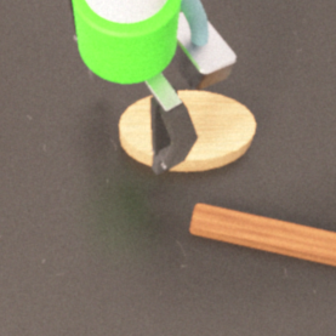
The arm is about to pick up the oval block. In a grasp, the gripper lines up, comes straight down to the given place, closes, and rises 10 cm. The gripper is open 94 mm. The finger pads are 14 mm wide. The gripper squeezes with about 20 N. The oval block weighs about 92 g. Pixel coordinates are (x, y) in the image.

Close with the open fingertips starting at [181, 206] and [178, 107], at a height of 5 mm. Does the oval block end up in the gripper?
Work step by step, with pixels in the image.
Way in: a finger hits the oval block at [186, 90].
Answer: No.
